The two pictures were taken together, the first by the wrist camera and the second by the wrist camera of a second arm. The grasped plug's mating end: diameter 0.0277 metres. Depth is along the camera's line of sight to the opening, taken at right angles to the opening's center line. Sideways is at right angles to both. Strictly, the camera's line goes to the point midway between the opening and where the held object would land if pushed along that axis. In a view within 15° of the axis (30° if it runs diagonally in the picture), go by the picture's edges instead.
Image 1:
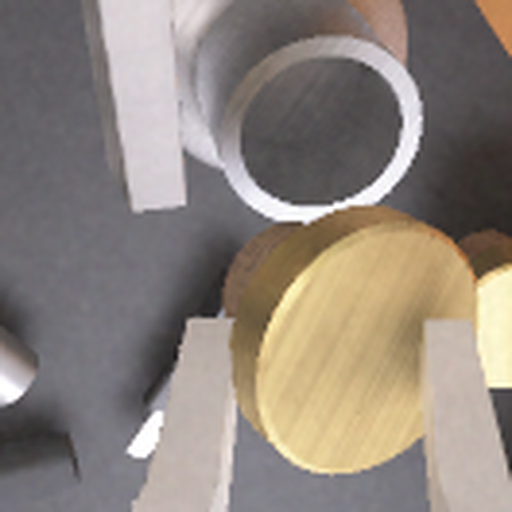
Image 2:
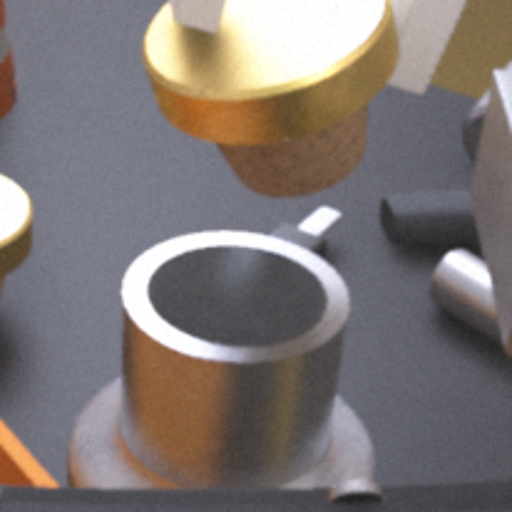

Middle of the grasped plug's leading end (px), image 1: [283, 285]
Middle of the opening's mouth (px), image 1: [322, 134]
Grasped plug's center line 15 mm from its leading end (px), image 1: [333, 321]
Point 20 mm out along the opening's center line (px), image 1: [355, 192]
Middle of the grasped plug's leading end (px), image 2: [299, 153]
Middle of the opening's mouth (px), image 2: [236, 292]
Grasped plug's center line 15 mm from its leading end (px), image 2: [280, 80]
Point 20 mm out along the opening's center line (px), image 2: [246, 181]
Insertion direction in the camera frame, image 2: [-0.06, 0.90, 0.42]
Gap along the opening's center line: 15.0 mm
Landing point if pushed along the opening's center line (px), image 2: [291, 230]
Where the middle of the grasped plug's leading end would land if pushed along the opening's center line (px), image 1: [264, 237]

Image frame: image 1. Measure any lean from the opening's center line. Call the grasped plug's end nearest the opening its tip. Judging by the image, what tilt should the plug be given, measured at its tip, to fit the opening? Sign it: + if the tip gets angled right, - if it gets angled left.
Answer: 20.0°

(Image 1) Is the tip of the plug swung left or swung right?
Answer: It's swung left.

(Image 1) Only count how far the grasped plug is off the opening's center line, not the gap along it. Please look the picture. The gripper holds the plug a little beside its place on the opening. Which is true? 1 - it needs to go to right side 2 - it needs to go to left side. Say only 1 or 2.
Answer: 1

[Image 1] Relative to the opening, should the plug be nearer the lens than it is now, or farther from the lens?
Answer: Nearer

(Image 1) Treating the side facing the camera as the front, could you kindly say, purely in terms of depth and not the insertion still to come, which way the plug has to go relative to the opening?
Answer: Toward the front

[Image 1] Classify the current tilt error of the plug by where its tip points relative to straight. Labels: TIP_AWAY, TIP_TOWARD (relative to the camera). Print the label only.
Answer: TIP_AWAY

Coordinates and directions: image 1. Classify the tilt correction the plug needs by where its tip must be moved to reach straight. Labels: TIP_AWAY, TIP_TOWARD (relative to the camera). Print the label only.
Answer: TIP_TOWARD

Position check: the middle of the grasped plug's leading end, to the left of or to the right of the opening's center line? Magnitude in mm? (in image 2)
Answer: 7.8 mm right

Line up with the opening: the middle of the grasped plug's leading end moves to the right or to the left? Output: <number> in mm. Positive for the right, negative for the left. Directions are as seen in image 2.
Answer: -7.8
